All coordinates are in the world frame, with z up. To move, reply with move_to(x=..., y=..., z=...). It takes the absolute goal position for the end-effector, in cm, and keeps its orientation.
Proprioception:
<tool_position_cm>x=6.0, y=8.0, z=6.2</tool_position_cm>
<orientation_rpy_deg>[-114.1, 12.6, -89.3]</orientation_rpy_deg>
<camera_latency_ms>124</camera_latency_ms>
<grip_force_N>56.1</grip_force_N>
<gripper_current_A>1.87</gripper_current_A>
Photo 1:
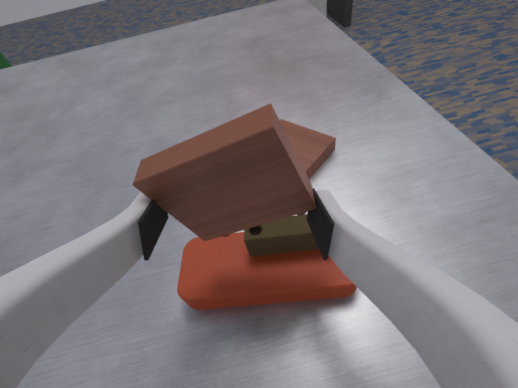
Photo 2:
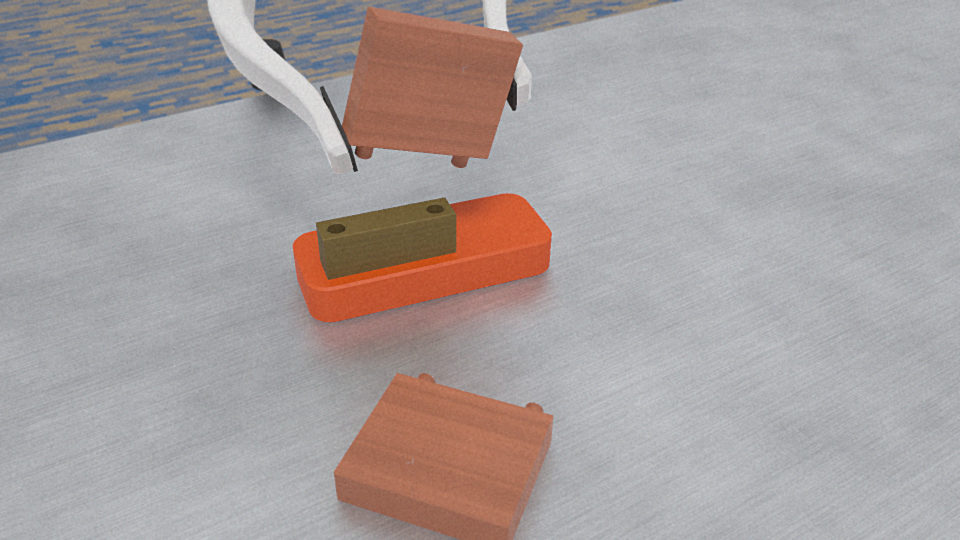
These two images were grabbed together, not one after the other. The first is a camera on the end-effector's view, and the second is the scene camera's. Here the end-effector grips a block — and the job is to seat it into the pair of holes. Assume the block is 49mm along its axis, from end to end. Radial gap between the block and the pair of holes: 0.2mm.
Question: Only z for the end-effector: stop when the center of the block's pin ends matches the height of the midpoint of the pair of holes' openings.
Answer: move_to(x=6.0, y=8.0, z=4.5)

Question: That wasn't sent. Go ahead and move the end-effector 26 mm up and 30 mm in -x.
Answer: move_to(x=3.0, y=8.0, z=8.8)
